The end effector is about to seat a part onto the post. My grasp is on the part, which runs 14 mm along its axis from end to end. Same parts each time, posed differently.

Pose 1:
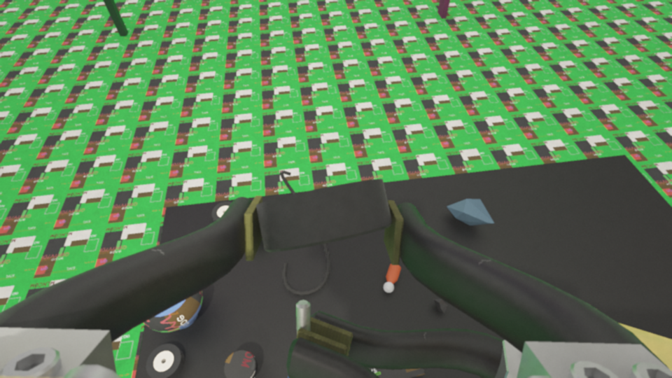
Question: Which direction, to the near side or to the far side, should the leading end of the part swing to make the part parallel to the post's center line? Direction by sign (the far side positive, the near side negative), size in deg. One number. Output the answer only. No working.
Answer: +18
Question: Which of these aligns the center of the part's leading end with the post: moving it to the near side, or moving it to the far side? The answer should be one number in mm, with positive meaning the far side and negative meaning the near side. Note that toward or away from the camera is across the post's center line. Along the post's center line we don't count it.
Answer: +7.6

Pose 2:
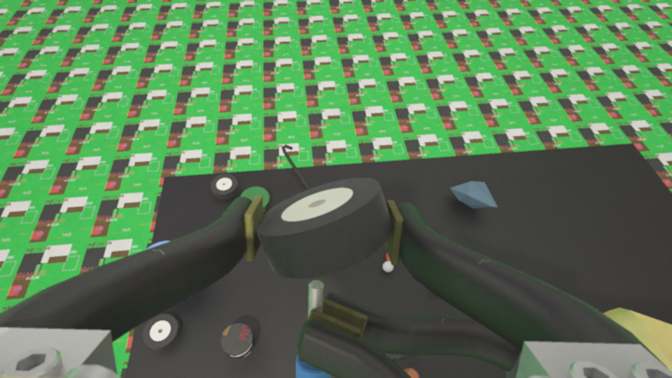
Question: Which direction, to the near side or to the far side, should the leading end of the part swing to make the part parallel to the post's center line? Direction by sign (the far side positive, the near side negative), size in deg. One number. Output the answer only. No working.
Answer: +1
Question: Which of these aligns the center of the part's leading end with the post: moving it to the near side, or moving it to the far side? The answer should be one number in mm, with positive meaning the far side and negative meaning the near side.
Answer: -1.1

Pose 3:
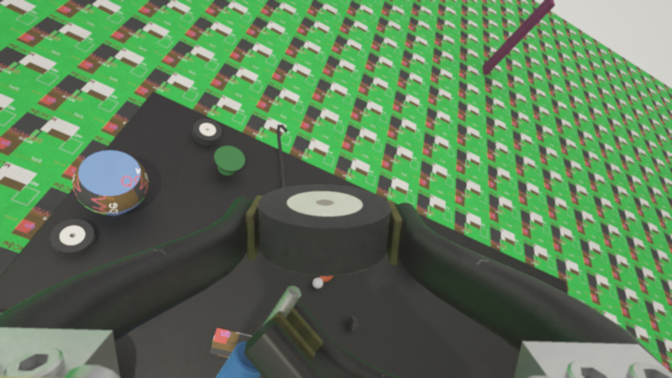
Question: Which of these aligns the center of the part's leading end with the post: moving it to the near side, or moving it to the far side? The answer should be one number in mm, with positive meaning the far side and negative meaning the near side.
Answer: -3.3

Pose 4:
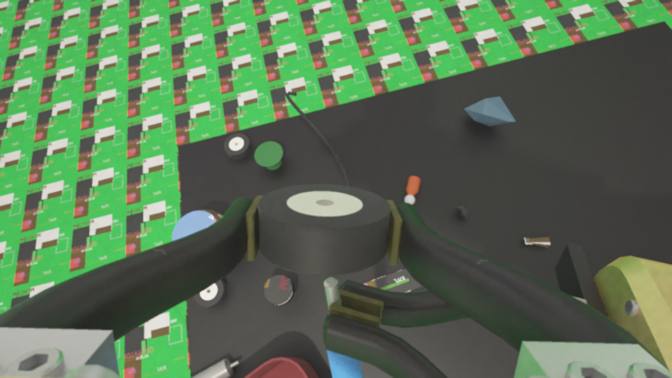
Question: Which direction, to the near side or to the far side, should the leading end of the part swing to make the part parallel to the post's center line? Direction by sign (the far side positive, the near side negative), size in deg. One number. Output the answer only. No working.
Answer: +10
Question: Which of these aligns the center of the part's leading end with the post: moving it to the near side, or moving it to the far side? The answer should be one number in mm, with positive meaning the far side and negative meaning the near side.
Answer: +2.2

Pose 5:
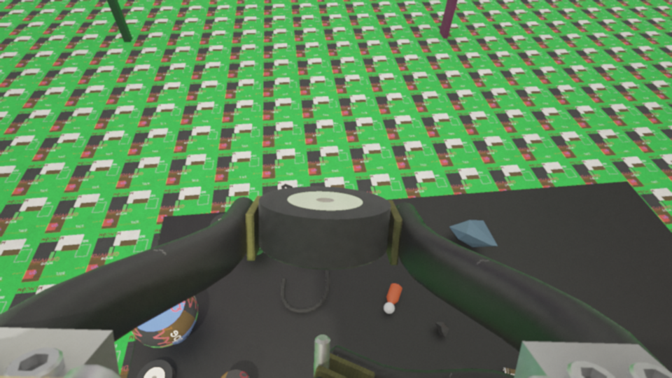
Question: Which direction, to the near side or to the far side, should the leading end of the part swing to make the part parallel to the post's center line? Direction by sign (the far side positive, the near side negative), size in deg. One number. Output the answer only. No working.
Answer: -1
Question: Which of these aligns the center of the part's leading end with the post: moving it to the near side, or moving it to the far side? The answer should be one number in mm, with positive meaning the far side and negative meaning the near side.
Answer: -4.0

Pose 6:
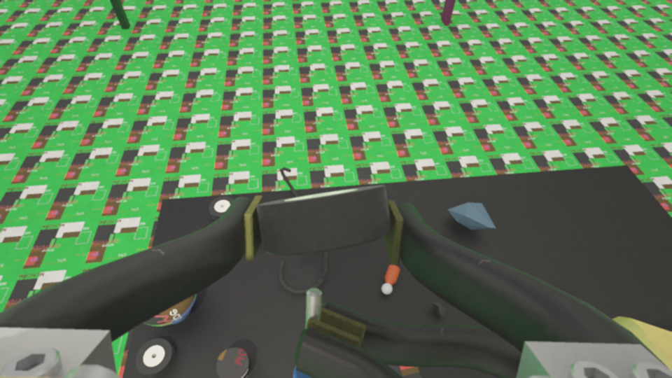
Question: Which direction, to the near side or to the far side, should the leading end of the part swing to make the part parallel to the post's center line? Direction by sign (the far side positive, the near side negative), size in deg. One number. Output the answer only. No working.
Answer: +12

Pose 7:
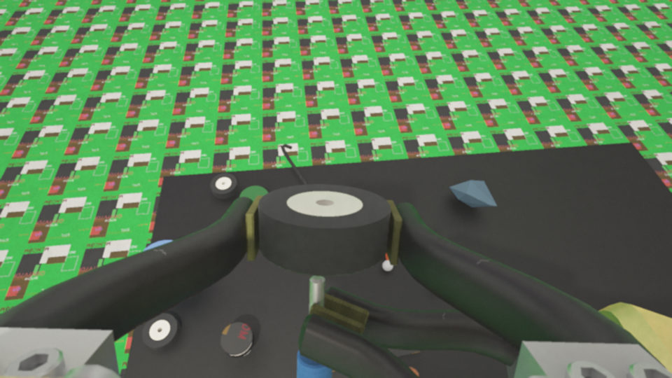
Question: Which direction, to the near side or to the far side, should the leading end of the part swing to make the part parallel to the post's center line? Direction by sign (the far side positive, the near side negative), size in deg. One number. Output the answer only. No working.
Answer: 0
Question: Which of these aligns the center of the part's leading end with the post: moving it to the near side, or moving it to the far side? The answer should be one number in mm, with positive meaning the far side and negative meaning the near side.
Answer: -0.9

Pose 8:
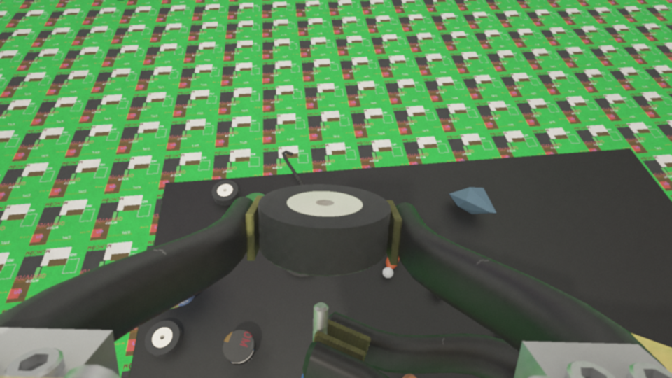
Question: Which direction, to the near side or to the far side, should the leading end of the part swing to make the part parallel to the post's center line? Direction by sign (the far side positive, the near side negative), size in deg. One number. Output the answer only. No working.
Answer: 0
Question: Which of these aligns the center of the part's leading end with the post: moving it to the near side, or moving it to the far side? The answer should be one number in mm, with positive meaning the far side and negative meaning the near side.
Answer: 0.0
